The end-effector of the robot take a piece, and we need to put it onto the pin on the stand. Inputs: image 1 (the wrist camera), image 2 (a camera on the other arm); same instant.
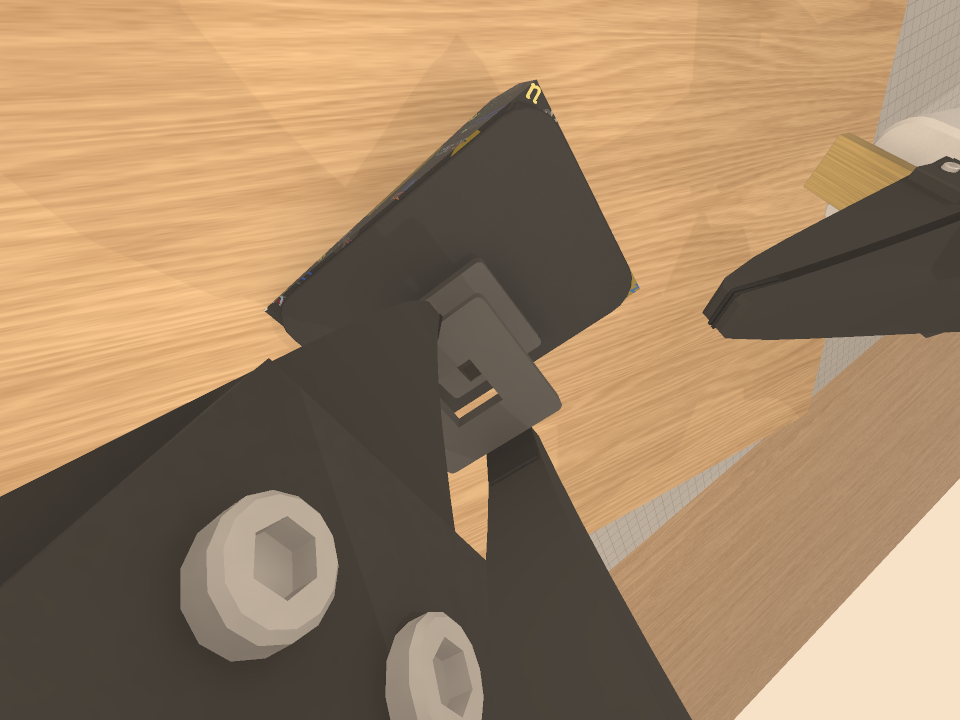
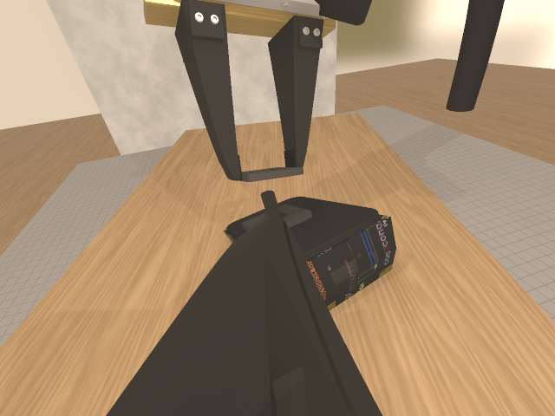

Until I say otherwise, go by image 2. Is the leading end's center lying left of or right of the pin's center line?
right
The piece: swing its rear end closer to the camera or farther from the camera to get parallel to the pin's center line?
closer
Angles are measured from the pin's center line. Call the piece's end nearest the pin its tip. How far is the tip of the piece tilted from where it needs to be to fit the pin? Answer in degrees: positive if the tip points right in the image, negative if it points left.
-11°
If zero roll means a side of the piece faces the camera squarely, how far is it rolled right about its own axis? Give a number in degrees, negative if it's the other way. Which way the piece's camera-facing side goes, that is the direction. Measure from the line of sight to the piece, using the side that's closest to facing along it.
23
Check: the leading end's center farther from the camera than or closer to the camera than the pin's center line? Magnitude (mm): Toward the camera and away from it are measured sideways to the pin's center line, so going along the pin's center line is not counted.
farther, 3 mm
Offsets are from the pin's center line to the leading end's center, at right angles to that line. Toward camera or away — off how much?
3 mm away from the camera.
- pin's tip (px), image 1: [473, 370]
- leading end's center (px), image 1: [464, 386]
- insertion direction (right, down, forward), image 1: [-0.13, -0.55, 0.83]
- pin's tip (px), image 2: [266, 191]
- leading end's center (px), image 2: [265, 177]
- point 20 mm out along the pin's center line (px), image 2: [258, 164]
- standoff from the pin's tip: 10 mm
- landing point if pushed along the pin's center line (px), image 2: [269, 189]
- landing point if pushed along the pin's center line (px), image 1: [461, 367]
